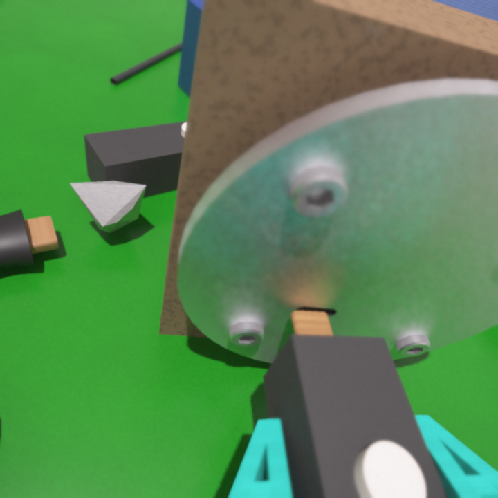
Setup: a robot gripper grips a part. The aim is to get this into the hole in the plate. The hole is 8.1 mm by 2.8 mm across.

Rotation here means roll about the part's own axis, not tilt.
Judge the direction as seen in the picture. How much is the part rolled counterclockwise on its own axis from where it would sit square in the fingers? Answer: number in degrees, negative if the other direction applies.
-15
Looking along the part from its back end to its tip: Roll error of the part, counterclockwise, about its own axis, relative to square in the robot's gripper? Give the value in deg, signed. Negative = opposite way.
-15
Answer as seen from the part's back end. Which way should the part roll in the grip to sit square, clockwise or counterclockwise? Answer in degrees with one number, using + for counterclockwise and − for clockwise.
15
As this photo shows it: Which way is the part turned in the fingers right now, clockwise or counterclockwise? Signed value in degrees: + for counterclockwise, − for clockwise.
-15
